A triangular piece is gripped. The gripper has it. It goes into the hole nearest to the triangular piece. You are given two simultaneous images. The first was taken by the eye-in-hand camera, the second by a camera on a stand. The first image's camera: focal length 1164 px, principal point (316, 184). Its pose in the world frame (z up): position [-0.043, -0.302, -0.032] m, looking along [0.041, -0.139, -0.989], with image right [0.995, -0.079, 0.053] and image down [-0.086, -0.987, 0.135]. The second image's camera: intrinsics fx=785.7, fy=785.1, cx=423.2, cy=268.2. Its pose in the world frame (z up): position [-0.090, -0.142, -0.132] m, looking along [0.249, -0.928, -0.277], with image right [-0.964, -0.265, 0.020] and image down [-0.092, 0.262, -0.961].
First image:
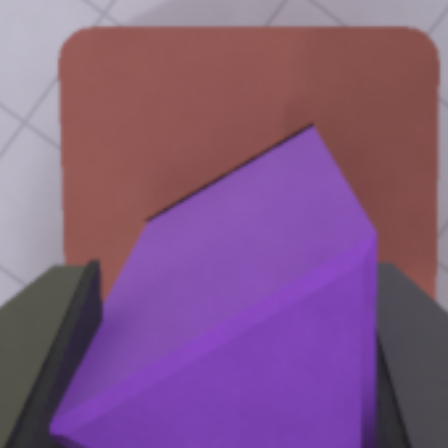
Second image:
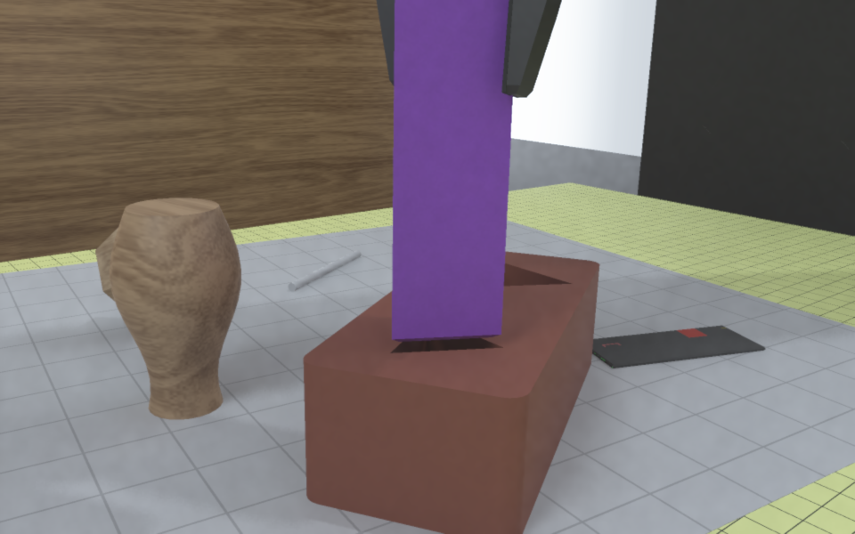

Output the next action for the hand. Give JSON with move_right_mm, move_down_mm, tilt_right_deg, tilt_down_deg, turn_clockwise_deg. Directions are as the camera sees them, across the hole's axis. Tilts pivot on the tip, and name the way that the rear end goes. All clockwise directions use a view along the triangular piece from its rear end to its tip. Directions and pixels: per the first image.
{"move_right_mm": -0.1, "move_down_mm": 0.3, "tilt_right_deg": 0, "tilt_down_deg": 0, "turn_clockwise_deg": 0}
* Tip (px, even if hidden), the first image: (258, 220)
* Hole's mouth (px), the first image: (257, 219)
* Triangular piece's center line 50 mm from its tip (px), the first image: (260, 297)
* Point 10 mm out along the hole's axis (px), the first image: (257, 231)
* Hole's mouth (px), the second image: (441, 338)
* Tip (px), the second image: (440, 329)
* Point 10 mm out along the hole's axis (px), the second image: (442, 302)
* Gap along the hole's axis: 2.5 mm
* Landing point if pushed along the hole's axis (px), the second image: (440, 338)
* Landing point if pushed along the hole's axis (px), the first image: (258, 217)
